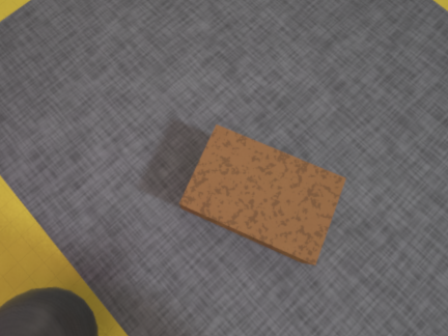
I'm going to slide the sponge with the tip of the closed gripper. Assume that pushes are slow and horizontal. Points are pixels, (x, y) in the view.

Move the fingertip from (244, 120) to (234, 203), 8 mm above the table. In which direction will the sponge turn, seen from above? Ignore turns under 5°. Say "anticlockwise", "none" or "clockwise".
anticlockwise
